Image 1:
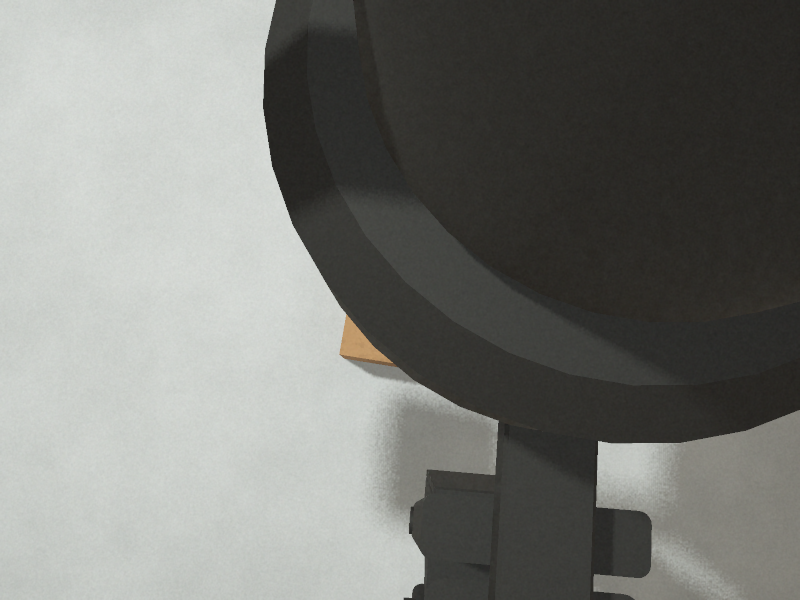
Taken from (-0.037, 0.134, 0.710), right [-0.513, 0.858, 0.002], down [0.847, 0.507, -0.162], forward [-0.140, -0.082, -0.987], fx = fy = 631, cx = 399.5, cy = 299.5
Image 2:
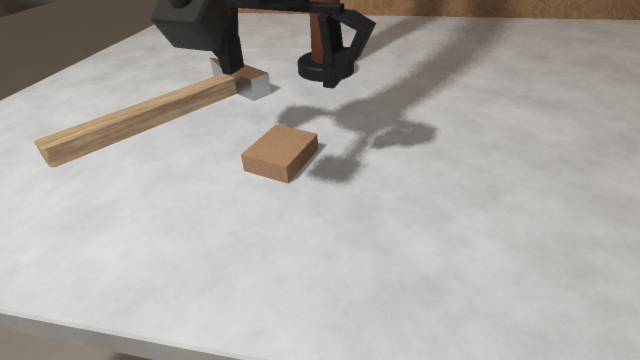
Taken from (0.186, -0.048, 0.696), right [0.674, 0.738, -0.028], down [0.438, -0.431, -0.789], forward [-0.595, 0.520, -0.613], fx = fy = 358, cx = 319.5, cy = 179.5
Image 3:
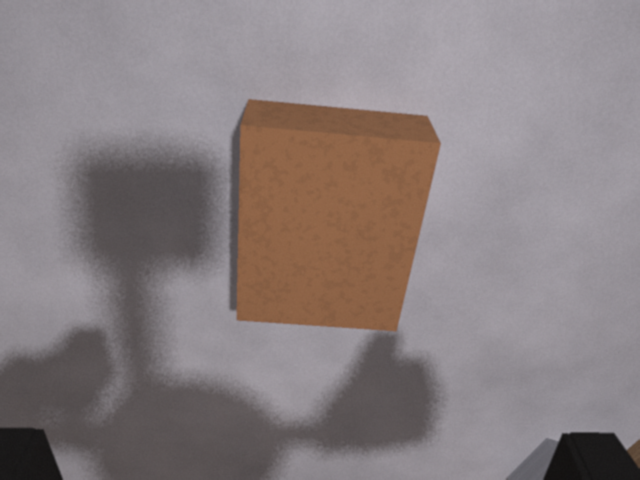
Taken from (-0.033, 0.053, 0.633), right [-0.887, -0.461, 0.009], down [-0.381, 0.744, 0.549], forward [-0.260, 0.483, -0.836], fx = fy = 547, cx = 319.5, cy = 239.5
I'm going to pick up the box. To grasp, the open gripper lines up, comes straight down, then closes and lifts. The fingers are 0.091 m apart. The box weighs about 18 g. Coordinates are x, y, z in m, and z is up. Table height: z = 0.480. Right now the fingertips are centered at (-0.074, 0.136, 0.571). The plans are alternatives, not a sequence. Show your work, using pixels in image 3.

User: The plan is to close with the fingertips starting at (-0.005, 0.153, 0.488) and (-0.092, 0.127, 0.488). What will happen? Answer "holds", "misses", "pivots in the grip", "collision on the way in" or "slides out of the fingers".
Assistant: Open fingertips: (76, 185) and (373, 230)
Their height above the table: 0.008 m
Way in: a finger hits the box at (372, 282).
Answer: collision on the way in

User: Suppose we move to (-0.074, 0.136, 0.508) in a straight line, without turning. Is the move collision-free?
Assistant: Path of the gripper's tip: (304, 469) to (307, 269)
Height above the table: 0.091 m to 0.028 m
Nothing is in the way.
Answer: Yes

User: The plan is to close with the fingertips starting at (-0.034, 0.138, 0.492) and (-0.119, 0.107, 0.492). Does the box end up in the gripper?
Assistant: Open fingertips: (183, 191) and (486, 225)
Their height above the table: 0.012 m
Way in: clear.
The fingers overlap it by 0.008 m from their tips.
Width at the pads: 0.051 m
Once gripped, the pads press on it head-on.
Weight: about 18 g
Center of mass: (327, 223), 0.006 m horizontally from the middle of where it's gripped
The pads can hold that.
Answer: Yes.

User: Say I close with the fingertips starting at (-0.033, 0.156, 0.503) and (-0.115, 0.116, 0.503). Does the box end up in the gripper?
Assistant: Open fingertips: (151, 257) and (463, 261)
Their height above the table: 0.023 m
Way in: clear.
Between the pads: nothing. They close 0.003 m short of it.
Answer: No
